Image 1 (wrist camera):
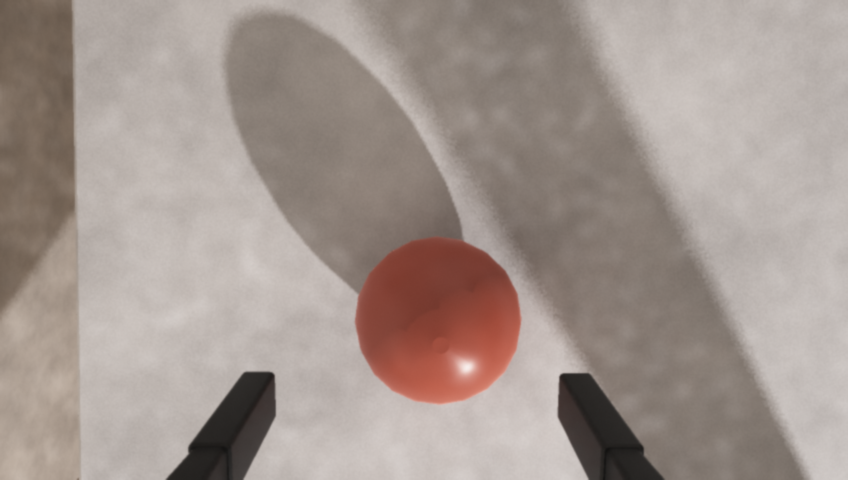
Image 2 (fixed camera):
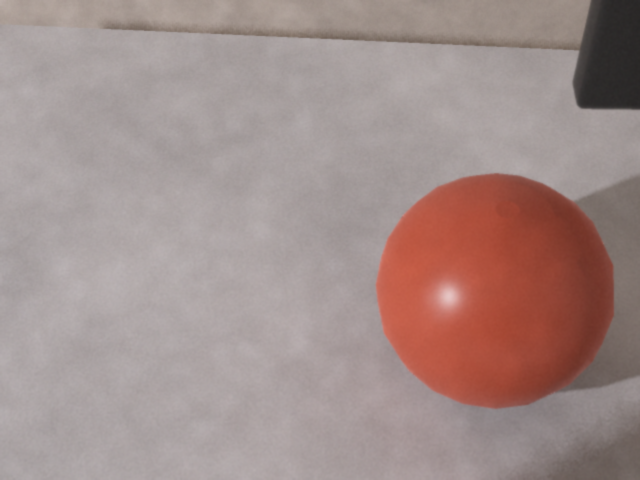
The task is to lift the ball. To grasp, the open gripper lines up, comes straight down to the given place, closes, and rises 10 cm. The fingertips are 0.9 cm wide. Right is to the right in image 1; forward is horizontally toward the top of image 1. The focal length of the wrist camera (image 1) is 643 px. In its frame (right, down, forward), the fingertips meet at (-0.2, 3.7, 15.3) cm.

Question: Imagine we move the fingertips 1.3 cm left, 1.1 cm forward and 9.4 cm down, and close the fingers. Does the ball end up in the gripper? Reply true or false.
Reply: false

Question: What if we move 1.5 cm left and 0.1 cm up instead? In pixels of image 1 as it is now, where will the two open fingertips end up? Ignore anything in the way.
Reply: (209, 396) and (493, 397)

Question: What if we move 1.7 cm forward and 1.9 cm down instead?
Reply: (289, 306) and (544, 308)

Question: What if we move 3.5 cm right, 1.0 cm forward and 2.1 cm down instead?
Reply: (422, 326) and (672, 327)
